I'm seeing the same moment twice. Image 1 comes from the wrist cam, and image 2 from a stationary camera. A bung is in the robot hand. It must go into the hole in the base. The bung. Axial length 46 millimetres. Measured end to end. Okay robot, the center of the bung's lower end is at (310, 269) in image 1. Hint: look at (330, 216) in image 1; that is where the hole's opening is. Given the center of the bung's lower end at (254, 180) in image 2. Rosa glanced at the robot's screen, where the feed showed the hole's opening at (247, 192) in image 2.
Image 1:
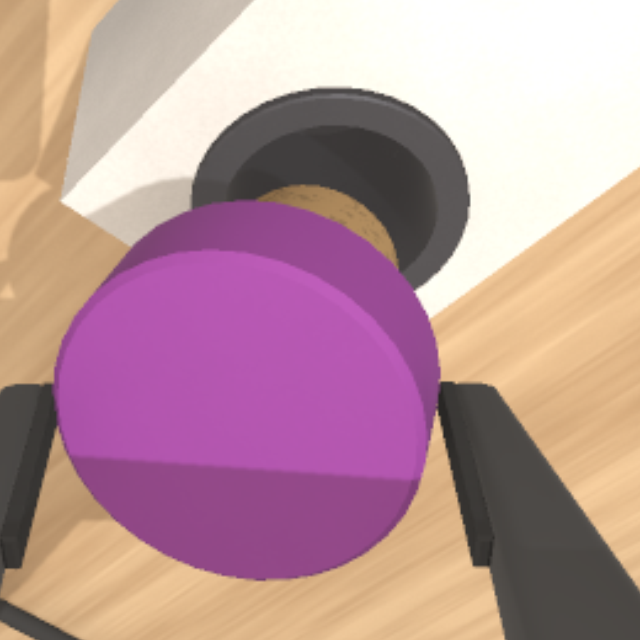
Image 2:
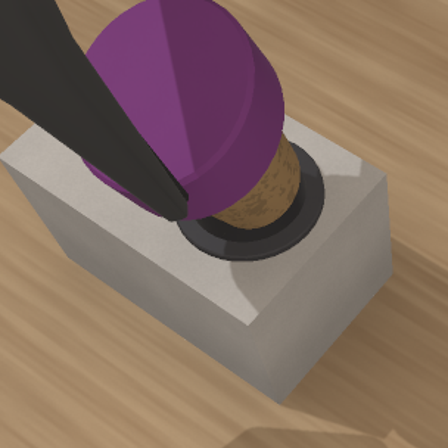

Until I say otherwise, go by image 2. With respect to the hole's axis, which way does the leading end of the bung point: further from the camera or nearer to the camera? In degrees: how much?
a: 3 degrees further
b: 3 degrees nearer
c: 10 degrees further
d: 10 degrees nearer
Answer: c
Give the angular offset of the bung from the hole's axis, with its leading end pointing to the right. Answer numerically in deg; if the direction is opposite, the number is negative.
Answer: +18
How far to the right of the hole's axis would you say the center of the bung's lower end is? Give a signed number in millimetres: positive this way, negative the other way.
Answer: +2.6
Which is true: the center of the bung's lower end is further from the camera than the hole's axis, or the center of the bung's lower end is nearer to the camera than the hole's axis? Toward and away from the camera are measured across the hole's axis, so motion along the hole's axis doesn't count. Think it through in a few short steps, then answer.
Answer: Image 2: leading end at (254, 180), hole at (247, 192)
Image 1: leading end at (310, 269), hole at (330, 216)
Let g be the gap along the axis, d the offset away from image 2's camera, and s the offset to the right in image 2
s ≈ 2.6 mm
In image 2 it looks 2.5 mm out along the axis: 0.65 g + 0.76 d - 0.01 s = 2.5
In image 1 it looks -3.4 mm across the axis (right is positive): 0.99 d + 0.11 s = -3.4
Solving: g = 8.2 mm, d = -3.7 mm
Final answer: nearer
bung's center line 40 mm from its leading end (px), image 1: (244, 407)
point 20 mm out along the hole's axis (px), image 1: (336, 307)
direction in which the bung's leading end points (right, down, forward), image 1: [0.22, -0.50, 0.84]
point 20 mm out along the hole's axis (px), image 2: (231, 140)
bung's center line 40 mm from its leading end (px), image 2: (171, 104)
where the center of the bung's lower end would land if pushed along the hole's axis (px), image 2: (260, 201)
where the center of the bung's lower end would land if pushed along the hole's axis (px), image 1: (308, 234)
